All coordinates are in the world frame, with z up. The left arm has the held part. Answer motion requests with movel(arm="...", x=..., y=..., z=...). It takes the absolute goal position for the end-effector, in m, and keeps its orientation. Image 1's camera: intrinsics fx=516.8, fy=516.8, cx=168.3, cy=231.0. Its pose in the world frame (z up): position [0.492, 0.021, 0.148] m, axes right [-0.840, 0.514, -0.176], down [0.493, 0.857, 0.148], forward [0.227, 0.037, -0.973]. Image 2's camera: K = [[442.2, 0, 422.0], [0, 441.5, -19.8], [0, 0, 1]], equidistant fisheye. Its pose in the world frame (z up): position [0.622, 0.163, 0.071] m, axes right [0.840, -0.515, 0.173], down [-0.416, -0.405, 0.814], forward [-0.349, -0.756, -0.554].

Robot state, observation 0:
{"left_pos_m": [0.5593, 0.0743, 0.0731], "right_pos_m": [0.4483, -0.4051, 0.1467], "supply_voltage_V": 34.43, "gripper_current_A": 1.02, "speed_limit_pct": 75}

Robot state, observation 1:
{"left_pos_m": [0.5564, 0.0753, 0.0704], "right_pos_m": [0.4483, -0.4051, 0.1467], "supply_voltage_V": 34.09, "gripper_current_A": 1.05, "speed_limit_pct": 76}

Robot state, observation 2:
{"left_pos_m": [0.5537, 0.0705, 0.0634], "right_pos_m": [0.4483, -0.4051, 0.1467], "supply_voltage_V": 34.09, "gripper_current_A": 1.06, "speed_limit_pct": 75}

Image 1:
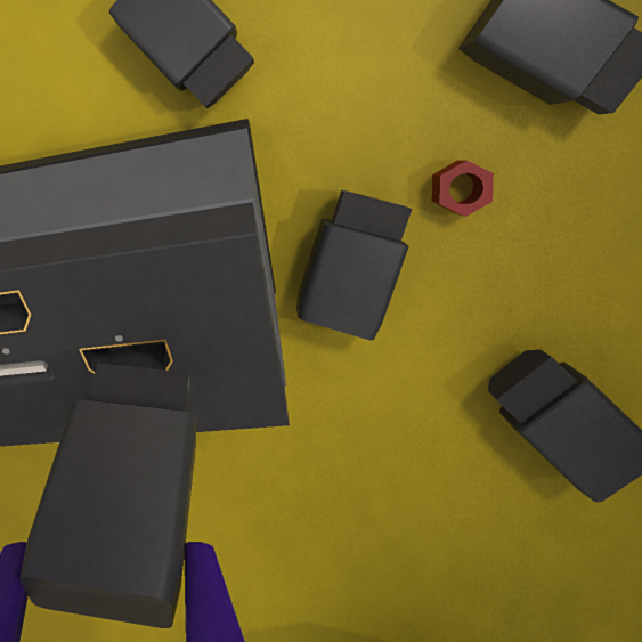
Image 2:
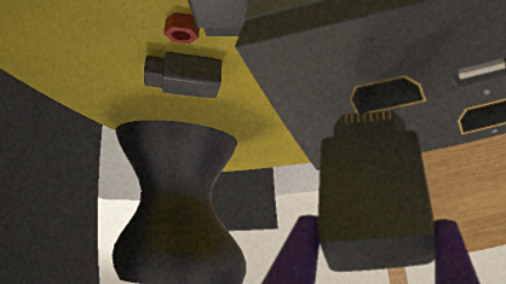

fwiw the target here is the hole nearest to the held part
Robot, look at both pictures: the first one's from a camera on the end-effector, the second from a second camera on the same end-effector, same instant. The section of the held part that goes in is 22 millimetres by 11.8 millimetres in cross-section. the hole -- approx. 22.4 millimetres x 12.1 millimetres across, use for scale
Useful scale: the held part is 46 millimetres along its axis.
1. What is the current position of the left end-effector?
[0.5537, 0.0705, 0.0634]
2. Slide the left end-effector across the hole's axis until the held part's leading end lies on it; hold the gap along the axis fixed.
movel(arm="left", x=0.5603, y=0.0703, z=0.0624)
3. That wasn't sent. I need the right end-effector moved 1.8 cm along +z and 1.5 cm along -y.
movel(arm="right", x=0.4483, y=-0.4201, z=0.1647)
